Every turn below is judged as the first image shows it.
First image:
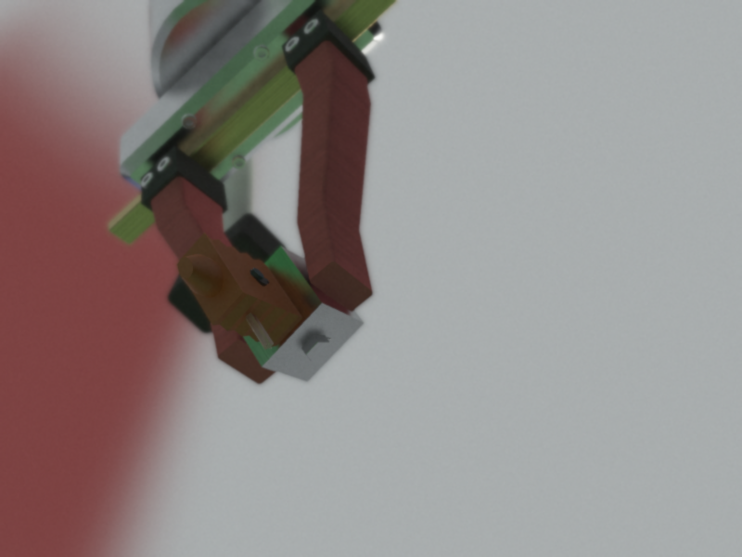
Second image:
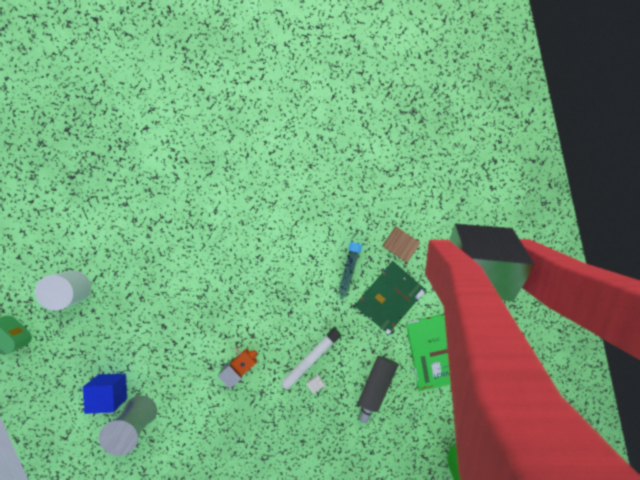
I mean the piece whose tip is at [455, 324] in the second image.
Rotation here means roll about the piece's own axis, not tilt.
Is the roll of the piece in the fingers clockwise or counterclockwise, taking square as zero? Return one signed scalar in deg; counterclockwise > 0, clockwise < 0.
9
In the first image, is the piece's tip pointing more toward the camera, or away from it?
toward
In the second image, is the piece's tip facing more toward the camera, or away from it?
away
